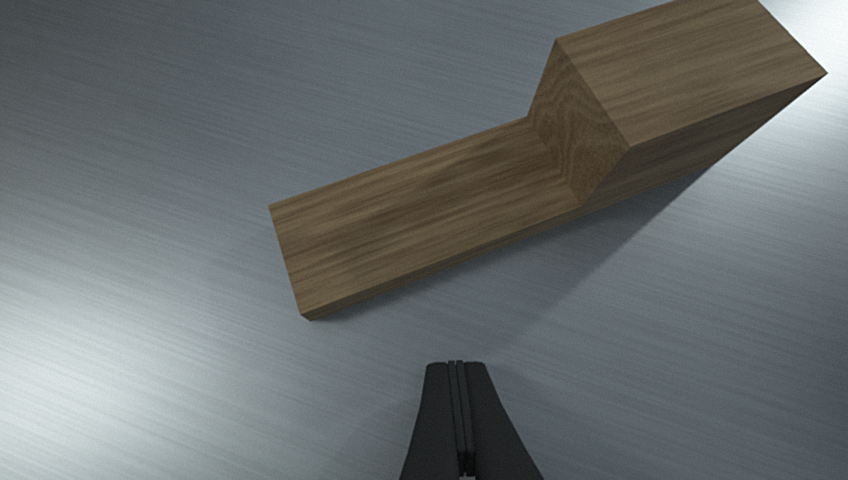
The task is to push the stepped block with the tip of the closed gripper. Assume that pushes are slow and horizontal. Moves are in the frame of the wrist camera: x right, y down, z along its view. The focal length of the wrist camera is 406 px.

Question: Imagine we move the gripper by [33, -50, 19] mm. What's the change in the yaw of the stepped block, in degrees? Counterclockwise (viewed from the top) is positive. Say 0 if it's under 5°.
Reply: -13

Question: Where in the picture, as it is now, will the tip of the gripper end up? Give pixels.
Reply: [556, 189]

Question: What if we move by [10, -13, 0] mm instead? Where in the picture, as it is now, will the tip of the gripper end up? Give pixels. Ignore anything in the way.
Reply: [494, 322]

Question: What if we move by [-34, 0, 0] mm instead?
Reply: [326, 371]
